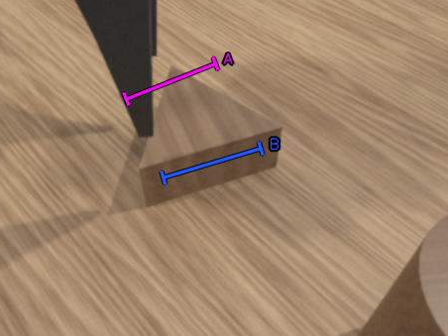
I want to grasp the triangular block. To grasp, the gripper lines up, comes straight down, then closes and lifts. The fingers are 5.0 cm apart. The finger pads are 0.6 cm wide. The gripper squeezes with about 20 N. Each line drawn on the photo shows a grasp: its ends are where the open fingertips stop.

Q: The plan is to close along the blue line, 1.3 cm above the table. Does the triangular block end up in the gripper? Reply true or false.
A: false
